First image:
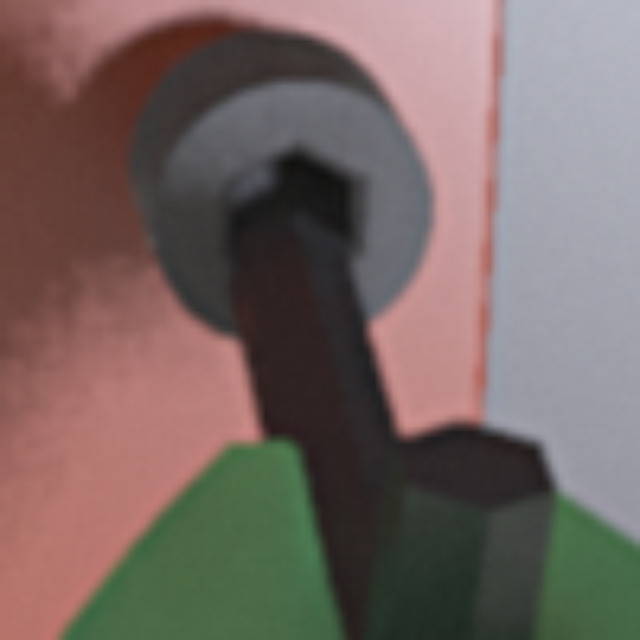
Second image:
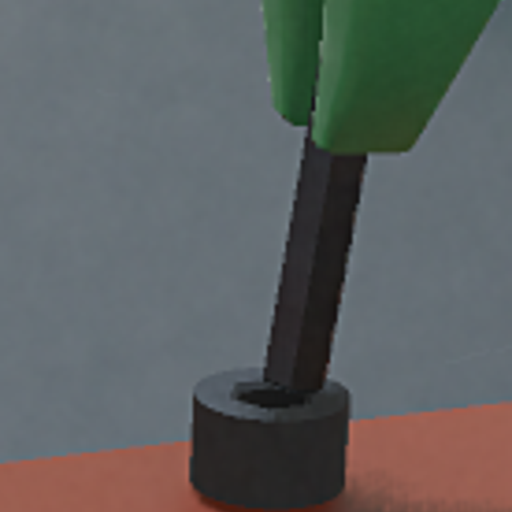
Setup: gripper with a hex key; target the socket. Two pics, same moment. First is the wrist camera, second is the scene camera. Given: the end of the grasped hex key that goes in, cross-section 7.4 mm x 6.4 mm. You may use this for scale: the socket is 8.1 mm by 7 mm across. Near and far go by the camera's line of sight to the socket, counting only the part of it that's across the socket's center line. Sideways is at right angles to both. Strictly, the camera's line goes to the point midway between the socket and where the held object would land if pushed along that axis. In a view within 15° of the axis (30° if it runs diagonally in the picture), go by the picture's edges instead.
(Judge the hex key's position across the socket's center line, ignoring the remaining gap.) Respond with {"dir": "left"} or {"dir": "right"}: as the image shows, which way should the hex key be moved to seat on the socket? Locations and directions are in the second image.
{"dir": "left"}

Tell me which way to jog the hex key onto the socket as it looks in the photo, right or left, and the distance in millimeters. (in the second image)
Left, 2.2 millimeters

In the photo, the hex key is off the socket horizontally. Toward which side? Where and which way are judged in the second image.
The right side

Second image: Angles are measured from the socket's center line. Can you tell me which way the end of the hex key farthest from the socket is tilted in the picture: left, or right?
Right
